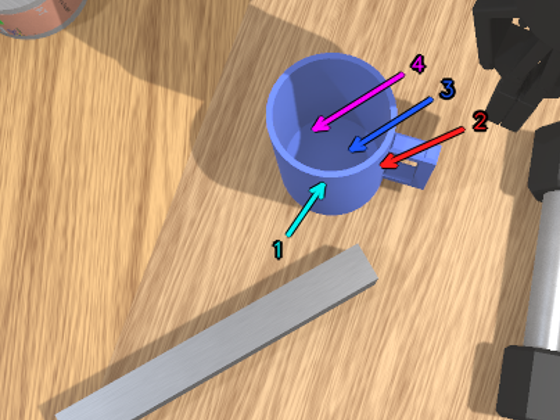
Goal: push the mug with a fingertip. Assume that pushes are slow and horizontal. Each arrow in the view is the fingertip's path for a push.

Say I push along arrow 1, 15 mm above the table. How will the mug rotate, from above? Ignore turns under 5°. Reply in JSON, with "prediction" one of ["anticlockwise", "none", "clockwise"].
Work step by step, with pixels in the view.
The push goes from [288, 234] to [322, 184].
In the view, it goes mostly up.
The center of mass is at [341, 148]. Projected to the push's height, it's at [341, 159].
The push's line passes through the center of mass.
Pushing up, through the center of mass, slides it with almost no turn.
Answer: {"prediction": "none"}
